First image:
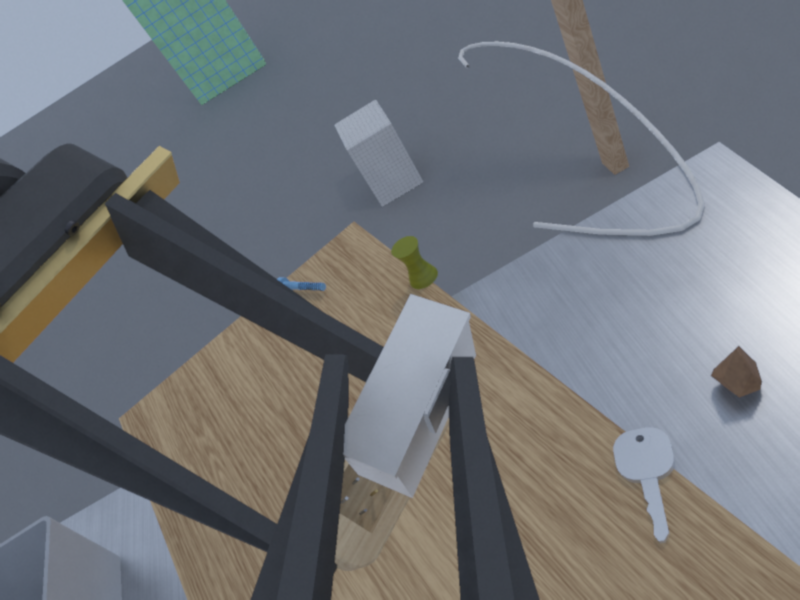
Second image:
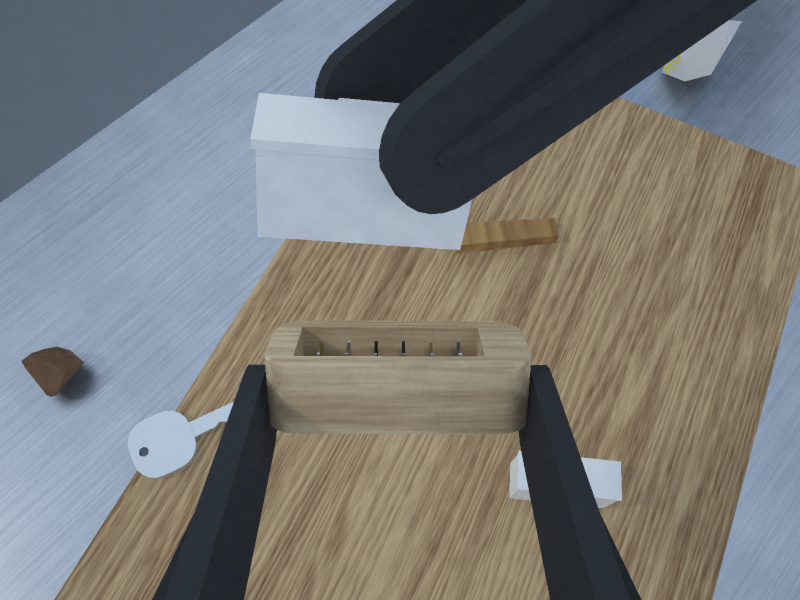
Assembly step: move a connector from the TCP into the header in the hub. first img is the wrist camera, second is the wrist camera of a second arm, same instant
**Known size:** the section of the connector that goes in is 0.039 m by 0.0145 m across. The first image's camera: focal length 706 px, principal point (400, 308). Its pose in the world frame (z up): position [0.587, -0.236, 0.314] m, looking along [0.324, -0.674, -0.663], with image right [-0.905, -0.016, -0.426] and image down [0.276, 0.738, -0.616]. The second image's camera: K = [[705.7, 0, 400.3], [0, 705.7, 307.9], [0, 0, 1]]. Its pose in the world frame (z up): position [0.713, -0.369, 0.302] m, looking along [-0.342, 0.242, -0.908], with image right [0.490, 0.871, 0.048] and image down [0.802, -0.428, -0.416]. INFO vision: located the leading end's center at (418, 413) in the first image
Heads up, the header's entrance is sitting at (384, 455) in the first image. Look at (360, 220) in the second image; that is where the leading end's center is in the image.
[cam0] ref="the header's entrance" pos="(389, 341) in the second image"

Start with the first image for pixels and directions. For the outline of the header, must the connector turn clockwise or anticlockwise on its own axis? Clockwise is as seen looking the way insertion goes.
clockwise
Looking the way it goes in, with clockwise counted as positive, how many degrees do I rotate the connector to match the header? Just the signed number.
+4
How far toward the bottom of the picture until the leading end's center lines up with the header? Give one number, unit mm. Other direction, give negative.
5
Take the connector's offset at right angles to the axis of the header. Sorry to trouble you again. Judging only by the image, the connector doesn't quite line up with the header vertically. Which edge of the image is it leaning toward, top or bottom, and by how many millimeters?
Top, 5 mm
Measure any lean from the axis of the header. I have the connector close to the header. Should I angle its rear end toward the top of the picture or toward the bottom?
Bottom
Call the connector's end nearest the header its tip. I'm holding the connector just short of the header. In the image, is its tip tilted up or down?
Down
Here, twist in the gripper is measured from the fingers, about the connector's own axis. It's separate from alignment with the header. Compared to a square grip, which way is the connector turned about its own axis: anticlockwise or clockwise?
clockwise
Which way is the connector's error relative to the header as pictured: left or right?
Right
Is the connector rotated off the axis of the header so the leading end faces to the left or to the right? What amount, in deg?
right, 24°
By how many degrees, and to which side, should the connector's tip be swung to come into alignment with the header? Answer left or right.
24 degrees, left
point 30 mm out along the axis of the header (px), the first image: (412, 430)
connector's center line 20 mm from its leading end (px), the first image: (404, 382)
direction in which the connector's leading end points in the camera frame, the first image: [0.18, 0.48, 0.86]
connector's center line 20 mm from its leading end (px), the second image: (369, 133)
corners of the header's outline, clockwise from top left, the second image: (302, 327), (477, 327), (485, 356), (293, 355)
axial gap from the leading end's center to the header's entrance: 27 mm
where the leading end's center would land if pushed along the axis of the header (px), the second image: (362, 341)
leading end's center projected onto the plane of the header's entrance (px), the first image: (393, 437)
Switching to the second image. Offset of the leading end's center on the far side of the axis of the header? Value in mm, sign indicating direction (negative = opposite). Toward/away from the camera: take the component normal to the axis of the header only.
0
